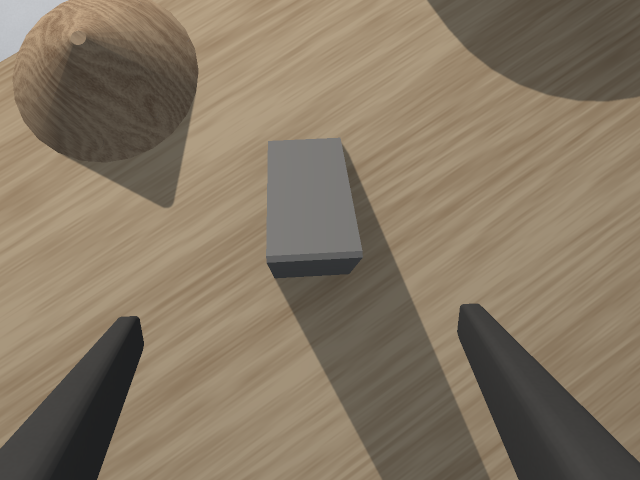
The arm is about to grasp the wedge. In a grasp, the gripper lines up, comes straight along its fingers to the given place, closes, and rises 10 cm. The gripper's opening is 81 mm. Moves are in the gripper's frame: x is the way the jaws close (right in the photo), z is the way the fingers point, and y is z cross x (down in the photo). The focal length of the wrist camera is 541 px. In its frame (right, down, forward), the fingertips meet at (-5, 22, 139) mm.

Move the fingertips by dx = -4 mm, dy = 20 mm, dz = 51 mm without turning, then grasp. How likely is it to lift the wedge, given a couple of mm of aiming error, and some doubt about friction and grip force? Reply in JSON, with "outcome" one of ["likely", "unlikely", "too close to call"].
{"outcome": "unlikely"}

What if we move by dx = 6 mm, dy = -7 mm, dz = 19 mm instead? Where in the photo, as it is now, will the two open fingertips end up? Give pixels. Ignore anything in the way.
(175, 270) and (462, 260)

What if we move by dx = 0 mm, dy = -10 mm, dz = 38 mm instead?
(167, 232) and (428, 224)
